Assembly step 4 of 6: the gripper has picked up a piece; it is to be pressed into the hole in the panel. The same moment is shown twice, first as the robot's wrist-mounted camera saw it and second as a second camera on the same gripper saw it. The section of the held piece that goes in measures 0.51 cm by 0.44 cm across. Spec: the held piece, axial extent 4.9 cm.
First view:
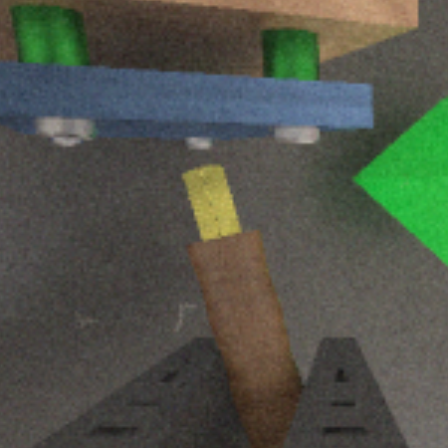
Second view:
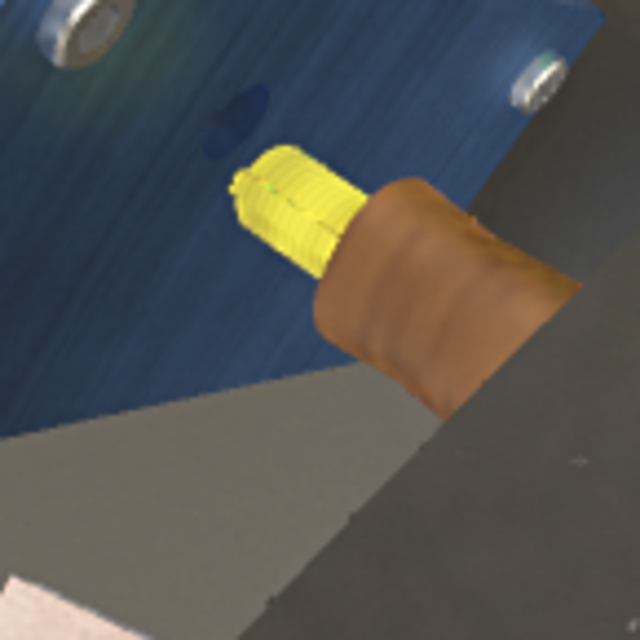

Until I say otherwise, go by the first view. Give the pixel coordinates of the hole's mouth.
(202, 131)

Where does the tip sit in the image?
(202, 171)

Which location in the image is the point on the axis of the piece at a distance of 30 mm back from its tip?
(277, 422)

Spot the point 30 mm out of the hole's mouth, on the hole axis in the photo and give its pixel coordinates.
(227, 384)

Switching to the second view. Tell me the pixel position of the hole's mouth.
(236, 123)

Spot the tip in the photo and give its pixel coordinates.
(269, 186)

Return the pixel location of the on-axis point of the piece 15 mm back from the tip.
(490, 339)

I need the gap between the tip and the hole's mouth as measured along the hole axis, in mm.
4.2 mm

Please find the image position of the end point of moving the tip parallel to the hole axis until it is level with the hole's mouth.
(210, 134)

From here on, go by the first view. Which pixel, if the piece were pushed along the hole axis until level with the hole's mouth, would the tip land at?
(198, 130)

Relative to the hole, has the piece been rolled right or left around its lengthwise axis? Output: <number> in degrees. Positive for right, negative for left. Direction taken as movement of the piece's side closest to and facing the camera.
0

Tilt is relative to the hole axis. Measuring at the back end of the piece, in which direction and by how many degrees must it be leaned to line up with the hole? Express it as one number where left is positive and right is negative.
+11°

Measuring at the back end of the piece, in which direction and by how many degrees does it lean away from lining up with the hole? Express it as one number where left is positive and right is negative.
-11°

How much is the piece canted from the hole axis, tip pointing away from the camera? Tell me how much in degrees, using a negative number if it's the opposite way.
11

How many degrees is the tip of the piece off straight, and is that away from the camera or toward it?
11°, away from the camera

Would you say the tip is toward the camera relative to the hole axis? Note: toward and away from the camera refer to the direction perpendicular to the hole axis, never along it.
Yes

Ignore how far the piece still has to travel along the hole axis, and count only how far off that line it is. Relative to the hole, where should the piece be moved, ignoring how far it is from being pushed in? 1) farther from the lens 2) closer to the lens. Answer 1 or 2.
1

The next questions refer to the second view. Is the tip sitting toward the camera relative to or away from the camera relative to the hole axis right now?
Toward

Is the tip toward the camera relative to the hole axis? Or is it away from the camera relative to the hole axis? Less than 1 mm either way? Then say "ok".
Toward
